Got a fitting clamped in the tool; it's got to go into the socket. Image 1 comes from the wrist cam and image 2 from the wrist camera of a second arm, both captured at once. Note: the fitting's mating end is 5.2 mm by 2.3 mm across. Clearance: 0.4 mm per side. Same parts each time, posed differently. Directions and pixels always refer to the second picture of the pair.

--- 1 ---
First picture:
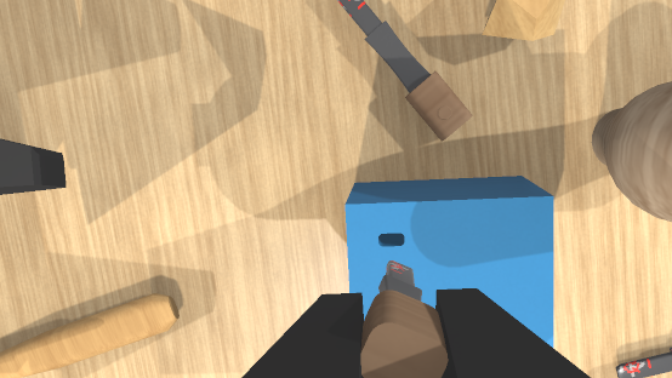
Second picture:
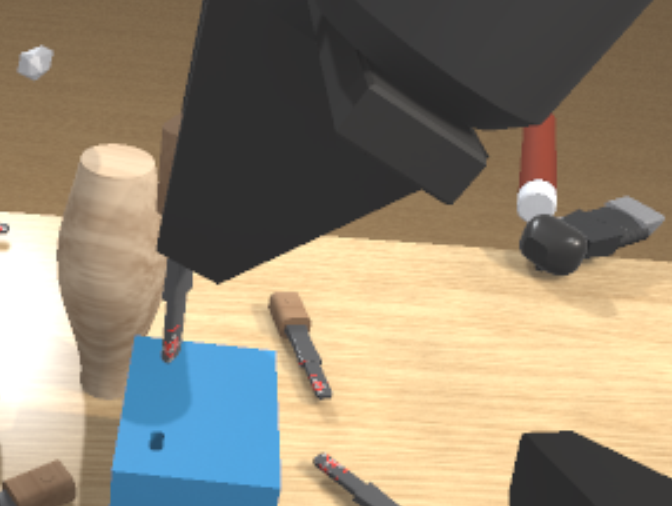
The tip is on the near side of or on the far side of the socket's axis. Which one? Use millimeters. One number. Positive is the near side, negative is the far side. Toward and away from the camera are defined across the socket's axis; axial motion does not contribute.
-1.6
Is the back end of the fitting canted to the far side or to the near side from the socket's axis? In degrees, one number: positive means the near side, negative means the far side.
0

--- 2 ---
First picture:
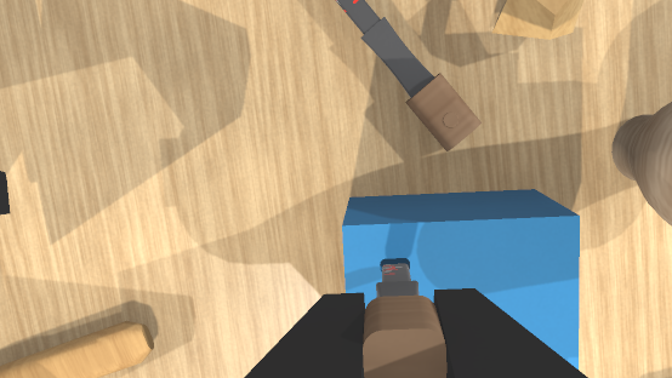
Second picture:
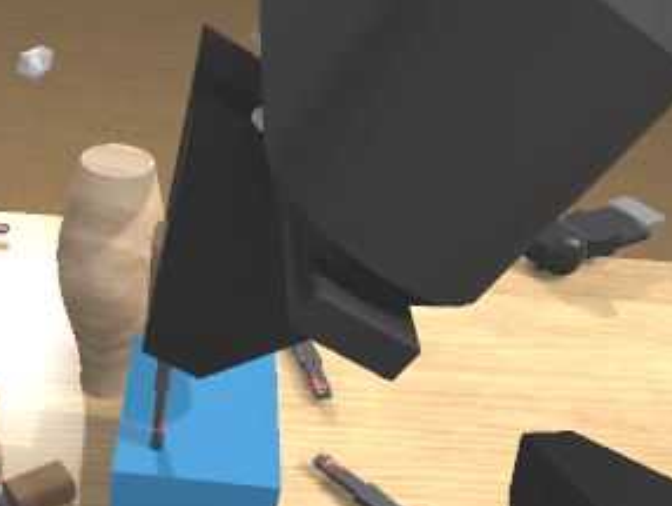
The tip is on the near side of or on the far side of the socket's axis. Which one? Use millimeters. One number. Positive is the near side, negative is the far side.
0.0
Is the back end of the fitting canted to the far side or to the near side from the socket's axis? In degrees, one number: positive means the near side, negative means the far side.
0

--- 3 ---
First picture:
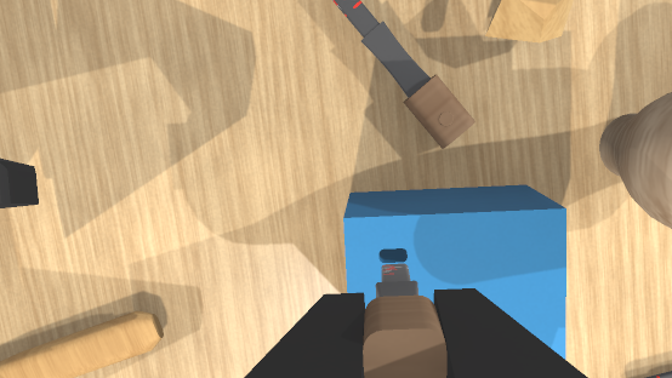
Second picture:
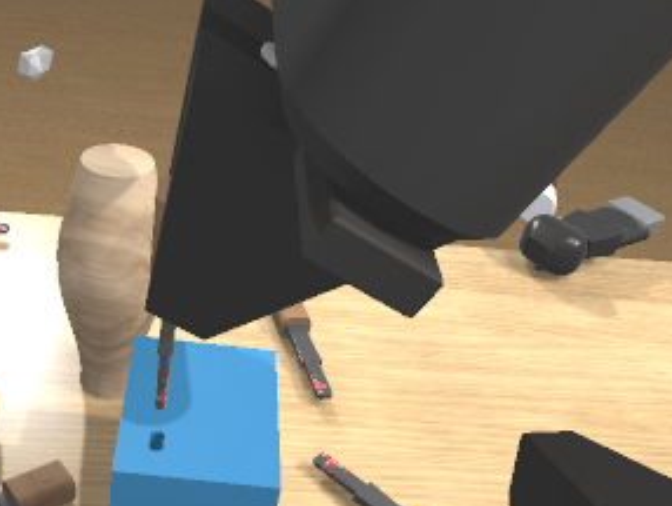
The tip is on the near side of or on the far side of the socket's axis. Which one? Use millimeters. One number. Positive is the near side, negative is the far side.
0.0
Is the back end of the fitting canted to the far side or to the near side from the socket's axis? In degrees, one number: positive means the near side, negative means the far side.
0

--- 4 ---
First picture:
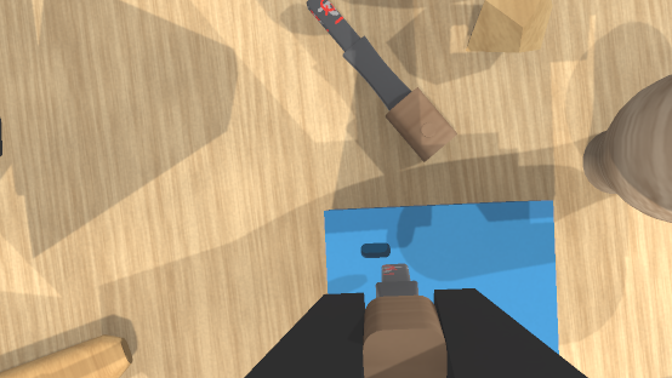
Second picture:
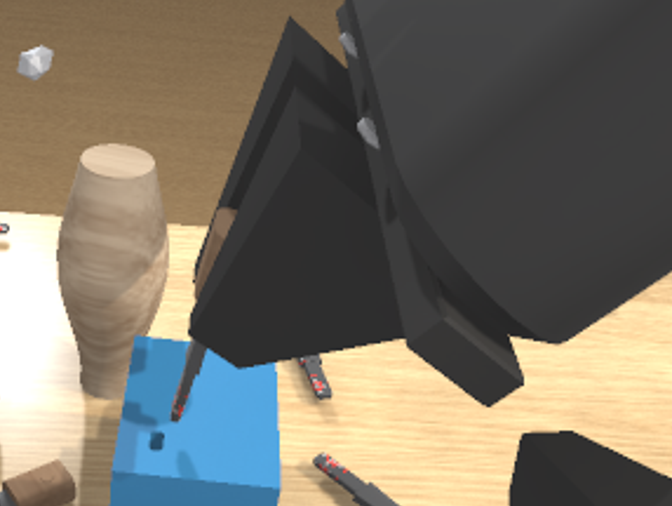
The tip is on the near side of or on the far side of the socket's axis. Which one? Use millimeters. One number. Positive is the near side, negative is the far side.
-3.4
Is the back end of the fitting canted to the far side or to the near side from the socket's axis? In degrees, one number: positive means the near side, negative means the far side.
2

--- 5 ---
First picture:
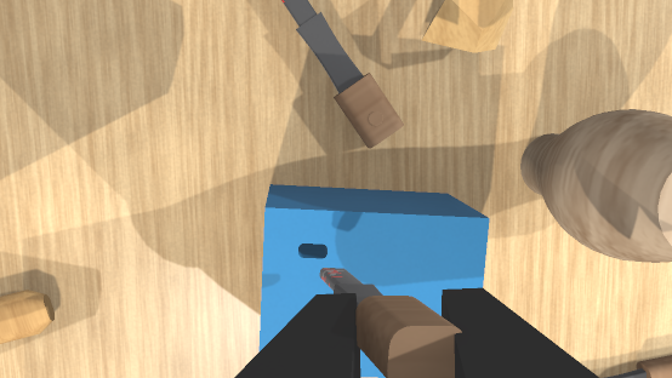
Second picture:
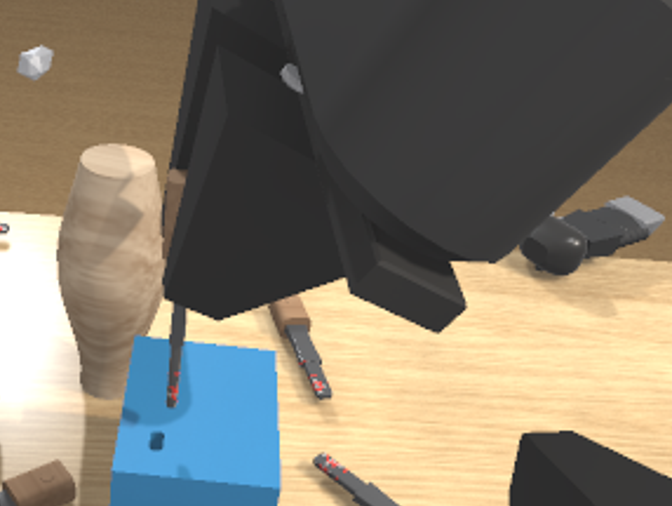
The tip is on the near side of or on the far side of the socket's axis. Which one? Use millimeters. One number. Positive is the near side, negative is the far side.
-3.4
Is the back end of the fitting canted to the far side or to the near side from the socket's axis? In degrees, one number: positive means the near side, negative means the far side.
-11
